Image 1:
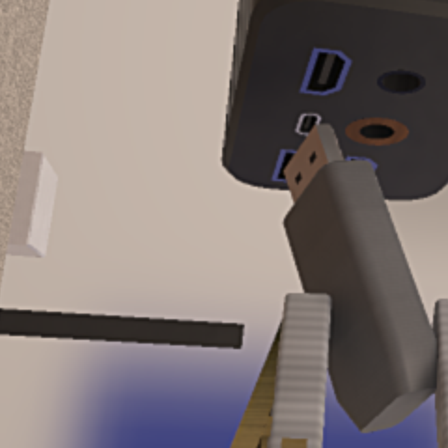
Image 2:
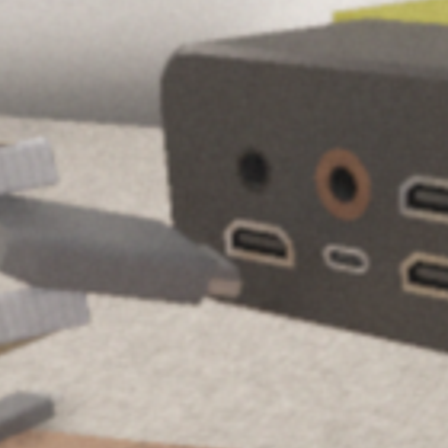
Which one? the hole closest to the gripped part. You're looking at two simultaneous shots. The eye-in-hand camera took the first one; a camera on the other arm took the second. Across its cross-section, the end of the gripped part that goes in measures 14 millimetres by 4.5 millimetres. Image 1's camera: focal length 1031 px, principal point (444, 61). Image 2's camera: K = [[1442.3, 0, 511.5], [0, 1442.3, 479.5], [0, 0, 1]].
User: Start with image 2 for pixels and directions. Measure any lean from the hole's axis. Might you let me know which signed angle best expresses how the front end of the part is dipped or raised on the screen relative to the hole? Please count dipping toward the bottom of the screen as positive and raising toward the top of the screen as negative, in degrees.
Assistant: +20.0°
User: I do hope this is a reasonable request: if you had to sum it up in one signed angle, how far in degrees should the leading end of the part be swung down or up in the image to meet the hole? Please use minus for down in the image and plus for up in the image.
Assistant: +20.0°
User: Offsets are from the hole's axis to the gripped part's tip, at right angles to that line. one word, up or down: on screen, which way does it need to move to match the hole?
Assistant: up
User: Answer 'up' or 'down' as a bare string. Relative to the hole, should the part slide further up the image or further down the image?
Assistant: up
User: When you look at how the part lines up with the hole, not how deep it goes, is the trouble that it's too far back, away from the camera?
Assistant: No
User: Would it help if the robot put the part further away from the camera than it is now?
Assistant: Yes
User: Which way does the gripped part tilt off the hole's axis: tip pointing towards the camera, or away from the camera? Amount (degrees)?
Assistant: 1.5° towards
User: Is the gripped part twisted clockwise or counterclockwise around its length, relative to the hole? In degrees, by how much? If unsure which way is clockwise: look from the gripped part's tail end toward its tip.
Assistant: 15.7° clockwise
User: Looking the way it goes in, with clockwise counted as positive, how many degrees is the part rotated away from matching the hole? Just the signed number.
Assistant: +15.7
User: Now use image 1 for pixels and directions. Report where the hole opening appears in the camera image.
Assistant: (326, 73)
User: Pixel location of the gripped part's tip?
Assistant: (310, 146)
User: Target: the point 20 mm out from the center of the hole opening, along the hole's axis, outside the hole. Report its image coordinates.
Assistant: (320, 178)
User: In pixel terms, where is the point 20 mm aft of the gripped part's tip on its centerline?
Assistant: (344, 249)
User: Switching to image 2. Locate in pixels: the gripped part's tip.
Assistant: (219, 268)
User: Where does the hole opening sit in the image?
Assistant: (258, 242)
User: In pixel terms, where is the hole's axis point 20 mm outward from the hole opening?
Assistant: (181, 265)
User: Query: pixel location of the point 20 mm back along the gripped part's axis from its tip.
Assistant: (127, 255)
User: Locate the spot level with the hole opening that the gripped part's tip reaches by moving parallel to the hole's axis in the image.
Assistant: (269, 252)
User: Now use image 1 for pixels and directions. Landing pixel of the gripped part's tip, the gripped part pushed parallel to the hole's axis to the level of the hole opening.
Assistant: (314, 78)
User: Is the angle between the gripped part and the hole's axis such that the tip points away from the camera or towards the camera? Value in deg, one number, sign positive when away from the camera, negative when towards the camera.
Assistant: 6.2
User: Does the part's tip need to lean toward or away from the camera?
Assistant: It needs to lean toward the camera.
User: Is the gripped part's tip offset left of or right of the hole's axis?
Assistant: left
